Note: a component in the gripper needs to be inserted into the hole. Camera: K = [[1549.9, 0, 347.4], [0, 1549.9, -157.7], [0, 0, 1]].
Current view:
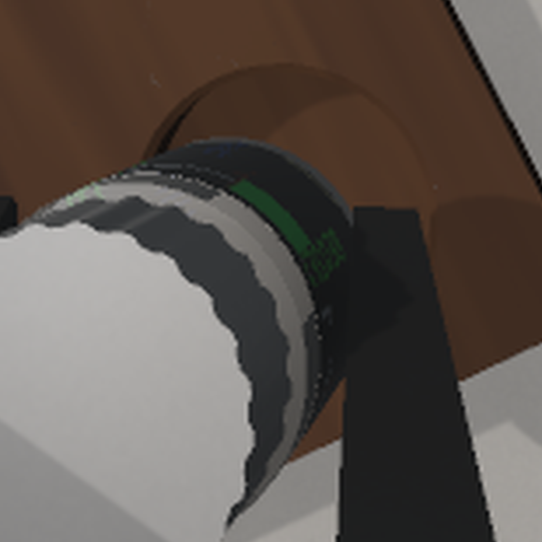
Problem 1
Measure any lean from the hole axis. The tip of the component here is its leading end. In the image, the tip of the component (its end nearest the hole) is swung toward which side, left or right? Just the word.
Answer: right
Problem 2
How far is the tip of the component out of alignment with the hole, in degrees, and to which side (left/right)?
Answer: 4 degrees, right
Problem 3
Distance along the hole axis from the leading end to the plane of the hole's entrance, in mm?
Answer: 23 mm
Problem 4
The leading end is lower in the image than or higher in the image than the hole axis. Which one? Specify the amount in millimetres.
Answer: Lower, 1 mm
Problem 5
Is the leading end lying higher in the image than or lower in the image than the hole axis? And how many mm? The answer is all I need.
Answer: Lower, 1 mm
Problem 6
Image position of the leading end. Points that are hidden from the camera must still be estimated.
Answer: (236, 278)
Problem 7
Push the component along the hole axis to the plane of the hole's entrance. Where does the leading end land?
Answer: (274, 223)
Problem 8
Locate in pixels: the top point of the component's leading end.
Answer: (237, 155)
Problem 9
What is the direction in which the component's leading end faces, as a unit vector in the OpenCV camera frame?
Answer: [0.18, 0.07, 0.98]
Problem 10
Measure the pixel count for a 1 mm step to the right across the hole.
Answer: 8.8
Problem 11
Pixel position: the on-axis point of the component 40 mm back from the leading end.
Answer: (97, 392)
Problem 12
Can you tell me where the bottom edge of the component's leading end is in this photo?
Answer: (234, 402)
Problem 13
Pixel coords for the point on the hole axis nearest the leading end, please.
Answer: (246, 273)
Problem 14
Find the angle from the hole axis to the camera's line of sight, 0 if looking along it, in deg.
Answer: 16°
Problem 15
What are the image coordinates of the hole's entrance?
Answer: (282, 219)
